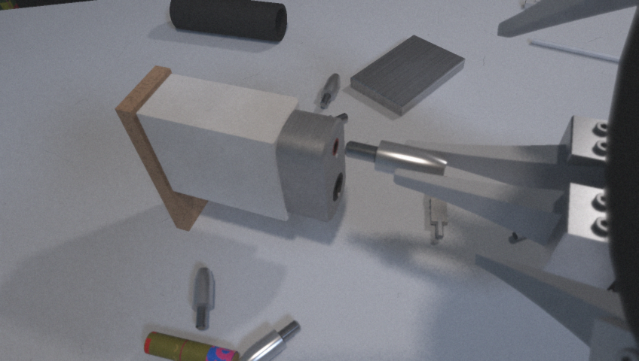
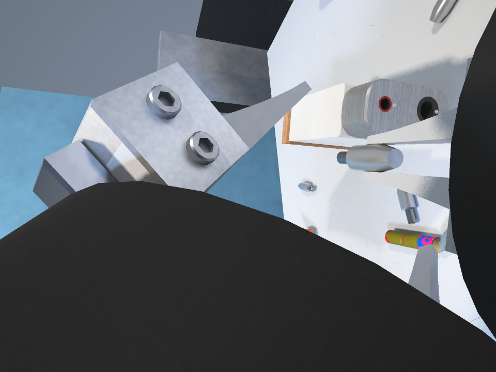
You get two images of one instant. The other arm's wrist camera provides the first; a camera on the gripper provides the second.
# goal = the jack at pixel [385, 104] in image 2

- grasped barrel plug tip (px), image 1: (346,148)
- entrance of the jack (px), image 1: (335,146)
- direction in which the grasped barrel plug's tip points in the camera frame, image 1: [-0.94, -0.23, 0.26]
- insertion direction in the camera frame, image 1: [-0.94, -0.23, 0.27]
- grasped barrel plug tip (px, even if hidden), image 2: (341,157)
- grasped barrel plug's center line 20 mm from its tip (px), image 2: (371,158)
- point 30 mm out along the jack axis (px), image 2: (435,93)
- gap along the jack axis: 15.0 mm
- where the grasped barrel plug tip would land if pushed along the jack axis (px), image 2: (323,157)
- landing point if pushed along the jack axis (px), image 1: (304,139)
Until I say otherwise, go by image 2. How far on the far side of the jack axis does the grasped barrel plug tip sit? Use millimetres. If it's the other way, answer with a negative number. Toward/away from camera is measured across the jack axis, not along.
-36.9
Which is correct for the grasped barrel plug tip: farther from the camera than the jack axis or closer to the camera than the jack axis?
closer
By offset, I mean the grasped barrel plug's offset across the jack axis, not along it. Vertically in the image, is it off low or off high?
Low
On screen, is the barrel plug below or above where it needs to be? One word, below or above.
below
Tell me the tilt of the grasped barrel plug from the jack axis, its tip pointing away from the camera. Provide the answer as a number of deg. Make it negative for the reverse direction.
0
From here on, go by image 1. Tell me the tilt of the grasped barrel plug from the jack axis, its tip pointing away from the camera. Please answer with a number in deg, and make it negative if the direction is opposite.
0
